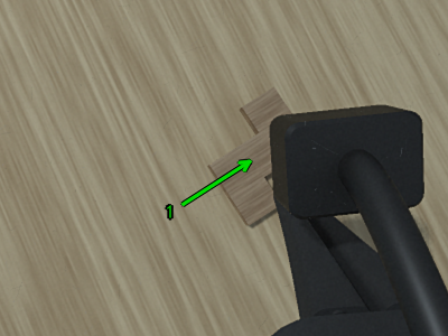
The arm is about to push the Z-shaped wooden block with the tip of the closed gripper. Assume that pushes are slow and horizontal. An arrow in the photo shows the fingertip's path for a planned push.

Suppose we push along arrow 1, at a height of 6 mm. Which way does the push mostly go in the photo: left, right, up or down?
right

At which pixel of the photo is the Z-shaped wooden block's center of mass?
(259, 155)

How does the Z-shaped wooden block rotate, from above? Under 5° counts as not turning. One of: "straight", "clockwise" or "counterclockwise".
straight
